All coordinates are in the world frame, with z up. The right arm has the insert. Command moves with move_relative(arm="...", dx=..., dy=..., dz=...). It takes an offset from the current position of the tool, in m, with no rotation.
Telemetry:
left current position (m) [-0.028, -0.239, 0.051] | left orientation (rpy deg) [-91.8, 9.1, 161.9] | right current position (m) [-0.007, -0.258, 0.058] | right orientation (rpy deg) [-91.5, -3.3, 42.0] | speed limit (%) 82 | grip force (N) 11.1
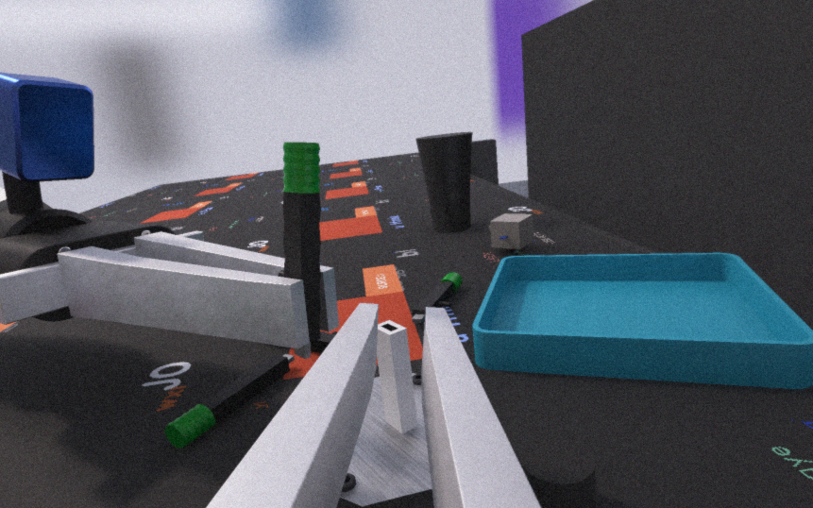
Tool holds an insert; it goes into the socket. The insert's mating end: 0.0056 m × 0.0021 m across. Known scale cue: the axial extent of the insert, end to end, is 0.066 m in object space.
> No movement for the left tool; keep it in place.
move_relative(arm="left", dx=0.000, dy=0.000, dz=0.000)
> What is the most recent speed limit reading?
82%
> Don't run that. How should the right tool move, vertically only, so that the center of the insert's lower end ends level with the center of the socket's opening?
move_relative(arm="right", dx=0.000, dy=0.000, dz=-0.001)
